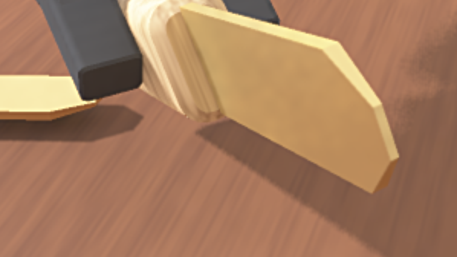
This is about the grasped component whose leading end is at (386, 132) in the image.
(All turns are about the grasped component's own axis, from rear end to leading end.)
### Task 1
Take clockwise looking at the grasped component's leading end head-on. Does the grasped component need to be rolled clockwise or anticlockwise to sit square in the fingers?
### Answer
clockwise
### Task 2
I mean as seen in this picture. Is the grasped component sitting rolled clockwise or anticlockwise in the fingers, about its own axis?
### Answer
anticlockwise
